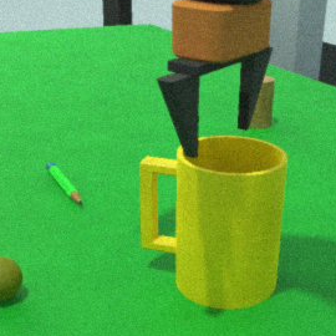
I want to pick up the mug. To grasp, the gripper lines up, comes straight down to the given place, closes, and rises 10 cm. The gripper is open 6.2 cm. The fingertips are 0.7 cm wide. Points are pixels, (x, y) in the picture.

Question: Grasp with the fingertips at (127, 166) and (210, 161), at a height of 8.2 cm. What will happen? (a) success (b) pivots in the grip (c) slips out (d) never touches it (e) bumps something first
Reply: e
